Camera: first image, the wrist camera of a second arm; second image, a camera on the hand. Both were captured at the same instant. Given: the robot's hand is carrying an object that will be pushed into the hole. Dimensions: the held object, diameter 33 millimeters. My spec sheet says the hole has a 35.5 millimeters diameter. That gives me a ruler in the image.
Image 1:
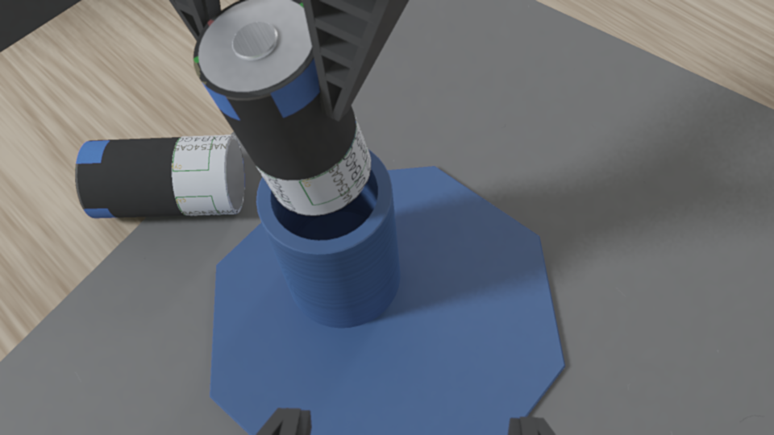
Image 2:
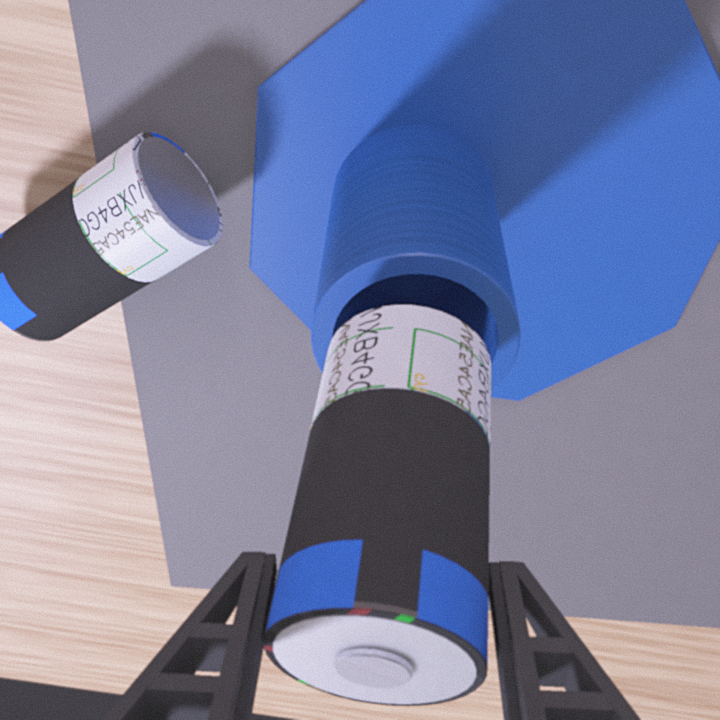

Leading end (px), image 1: (320,169)
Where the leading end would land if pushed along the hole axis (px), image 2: (408,335)
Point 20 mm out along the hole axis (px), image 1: (315,158)
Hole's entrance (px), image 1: (324,192)

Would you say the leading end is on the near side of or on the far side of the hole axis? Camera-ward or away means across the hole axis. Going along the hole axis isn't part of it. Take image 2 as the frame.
Near side
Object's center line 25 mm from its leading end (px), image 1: (297,125)
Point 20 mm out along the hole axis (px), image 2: (415,407)
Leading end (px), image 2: (408,365)
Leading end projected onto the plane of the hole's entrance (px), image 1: (324,186)
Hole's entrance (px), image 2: (414,343)

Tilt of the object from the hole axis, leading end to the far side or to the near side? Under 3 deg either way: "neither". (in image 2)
Near side

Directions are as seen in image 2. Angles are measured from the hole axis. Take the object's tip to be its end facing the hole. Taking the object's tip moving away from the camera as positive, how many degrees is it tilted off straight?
-6°
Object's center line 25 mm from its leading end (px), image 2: (396,464)
